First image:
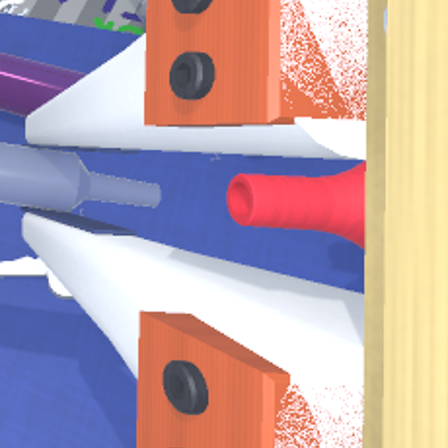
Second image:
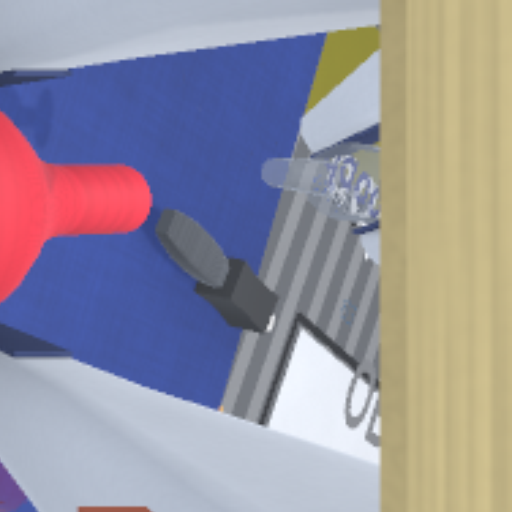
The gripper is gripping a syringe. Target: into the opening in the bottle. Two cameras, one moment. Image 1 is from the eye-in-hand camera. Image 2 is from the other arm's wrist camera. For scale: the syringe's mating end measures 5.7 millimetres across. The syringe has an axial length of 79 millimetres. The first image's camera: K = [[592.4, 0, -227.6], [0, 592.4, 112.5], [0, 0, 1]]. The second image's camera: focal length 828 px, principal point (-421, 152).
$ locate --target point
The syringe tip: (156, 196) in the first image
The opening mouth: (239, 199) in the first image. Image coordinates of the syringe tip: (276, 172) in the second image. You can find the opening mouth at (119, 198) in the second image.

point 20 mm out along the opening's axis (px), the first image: (135, 193)
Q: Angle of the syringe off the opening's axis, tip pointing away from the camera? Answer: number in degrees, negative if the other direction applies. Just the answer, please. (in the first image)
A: -0.8
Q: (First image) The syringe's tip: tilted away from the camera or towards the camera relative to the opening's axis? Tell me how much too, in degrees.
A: 0.8° towards
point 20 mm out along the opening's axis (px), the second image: (209, 196)
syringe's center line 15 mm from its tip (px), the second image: (343, 181)
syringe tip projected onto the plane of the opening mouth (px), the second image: (183, 173)
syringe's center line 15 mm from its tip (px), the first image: (75, 183)
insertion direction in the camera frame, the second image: [-0.95, 0.00, -0.31]
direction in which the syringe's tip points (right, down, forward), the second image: [-0.95, -0.10, -0.29]
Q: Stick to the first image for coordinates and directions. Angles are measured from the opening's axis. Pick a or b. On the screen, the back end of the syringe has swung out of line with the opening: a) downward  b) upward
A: b
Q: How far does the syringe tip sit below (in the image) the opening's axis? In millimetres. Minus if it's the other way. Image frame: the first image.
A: 0.3
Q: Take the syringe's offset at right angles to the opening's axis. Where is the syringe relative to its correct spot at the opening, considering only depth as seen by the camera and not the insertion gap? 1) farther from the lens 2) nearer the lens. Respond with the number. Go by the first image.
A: 2
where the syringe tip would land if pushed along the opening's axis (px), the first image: (271, 202)
